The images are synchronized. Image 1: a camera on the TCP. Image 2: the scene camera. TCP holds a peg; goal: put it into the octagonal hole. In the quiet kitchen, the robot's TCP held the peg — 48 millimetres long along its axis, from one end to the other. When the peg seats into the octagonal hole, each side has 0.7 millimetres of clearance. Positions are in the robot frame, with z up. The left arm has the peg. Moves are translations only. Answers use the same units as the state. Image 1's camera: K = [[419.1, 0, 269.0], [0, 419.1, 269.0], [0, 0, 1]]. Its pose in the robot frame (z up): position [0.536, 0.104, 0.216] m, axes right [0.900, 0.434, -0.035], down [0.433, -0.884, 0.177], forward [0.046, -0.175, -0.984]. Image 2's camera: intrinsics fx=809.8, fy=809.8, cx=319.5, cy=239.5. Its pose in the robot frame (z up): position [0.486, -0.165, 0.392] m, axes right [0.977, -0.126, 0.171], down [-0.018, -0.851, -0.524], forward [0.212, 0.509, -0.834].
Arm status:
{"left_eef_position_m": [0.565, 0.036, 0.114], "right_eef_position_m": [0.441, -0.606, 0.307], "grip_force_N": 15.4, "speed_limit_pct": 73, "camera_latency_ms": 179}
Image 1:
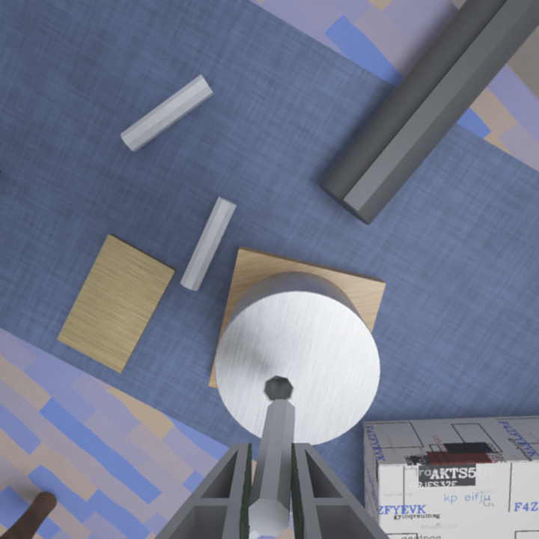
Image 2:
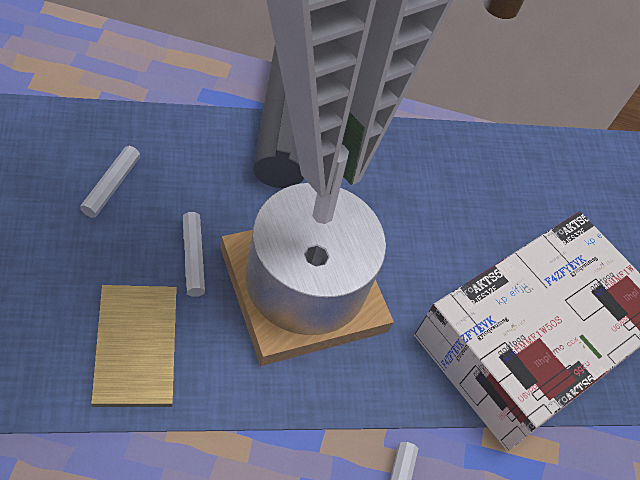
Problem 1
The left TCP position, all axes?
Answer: [0.565, 0.036, 0.114]

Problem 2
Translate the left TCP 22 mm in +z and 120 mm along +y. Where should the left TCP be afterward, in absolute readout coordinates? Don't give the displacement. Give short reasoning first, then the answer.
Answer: Now at [0.565, 0.036, 0.114]
Move by [0.000, 0.120, 0.022]
x: 0.565 + 0.000 = 0.565
y: 0.036 + 0.120 = 0.156
z: 0.114 + 0.022 = 0.136
=> [0.565, 0.156, 0.136]

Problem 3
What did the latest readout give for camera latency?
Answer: 179 ms

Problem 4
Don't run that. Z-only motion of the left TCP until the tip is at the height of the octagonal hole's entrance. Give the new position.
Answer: [0.565, 0.036, 0.086]
